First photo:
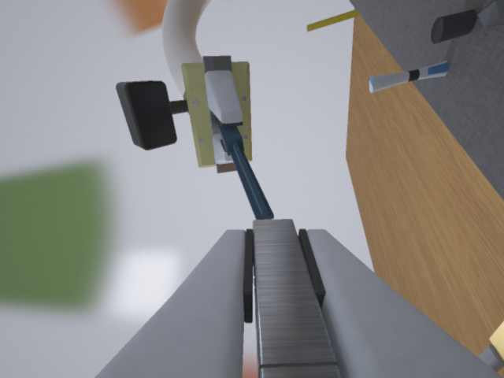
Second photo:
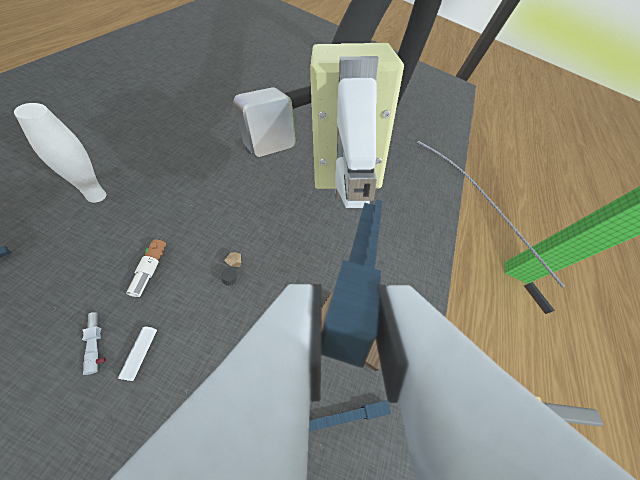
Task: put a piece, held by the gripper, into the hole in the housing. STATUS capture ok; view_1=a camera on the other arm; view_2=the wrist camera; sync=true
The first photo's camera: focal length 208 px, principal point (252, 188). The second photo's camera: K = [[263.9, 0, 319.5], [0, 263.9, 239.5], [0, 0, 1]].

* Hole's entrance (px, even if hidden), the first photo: (271, 234)
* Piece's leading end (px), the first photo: (265, 215)
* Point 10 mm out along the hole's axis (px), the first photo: (269, 217)
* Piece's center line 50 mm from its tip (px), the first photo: (238, 155)
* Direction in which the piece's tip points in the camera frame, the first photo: [0.29, 0.66, -0.69]
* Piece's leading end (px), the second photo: (371, 206)
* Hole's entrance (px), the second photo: (361, 190)
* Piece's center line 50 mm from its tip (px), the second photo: (360, 262)
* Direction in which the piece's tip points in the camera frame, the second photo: [0.24, -0.48, 0.84]
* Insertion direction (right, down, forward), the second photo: [0.01, -0.71, 0.71]
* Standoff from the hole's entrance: 15.8 mm
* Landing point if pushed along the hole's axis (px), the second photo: (368, 188)
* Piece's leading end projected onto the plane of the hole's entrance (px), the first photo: (268, 240)

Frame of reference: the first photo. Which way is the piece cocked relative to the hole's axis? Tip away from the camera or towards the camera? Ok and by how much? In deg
Away, 15.5°

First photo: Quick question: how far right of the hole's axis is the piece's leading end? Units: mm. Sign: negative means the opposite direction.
-1.7

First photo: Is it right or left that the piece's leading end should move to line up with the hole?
Right

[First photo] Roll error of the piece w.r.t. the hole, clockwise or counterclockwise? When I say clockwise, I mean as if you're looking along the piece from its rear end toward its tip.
Clockwise

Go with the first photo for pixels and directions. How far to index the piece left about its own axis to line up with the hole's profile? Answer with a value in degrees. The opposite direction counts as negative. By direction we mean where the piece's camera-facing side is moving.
-8.5

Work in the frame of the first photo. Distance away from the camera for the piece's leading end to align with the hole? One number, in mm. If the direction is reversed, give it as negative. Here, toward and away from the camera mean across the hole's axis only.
-3.2

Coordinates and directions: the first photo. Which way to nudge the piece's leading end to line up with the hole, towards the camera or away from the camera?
Towards

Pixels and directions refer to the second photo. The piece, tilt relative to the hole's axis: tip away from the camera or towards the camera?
Away

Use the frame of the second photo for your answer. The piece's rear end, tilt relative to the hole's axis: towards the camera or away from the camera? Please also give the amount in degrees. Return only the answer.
Towards, 18.2°
